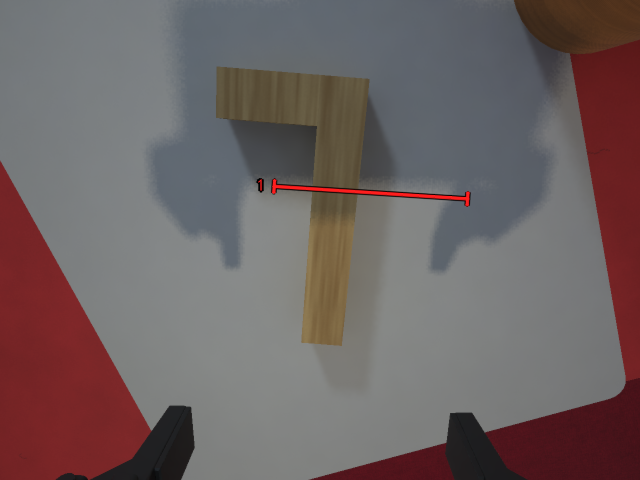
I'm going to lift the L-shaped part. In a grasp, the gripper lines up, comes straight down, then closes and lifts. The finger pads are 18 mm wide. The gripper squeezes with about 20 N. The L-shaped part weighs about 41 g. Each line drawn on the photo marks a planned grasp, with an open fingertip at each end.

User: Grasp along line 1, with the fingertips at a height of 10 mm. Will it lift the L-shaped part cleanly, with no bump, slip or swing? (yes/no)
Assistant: yes
